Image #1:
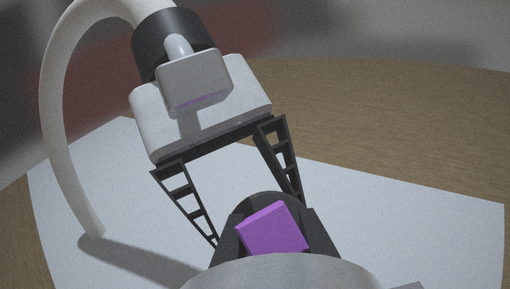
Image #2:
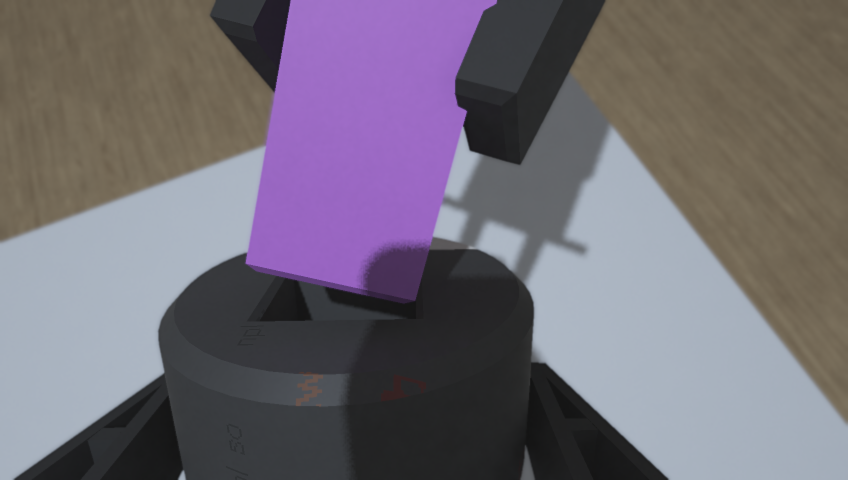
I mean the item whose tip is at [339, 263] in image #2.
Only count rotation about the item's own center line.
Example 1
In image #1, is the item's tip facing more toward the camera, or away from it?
away

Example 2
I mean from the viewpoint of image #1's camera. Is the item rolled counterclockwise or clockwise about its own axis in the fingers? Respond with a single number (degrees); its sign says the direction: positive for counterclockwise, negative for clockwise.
24

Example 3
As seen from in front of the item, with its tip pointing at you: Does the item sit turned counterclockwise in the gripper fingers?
no
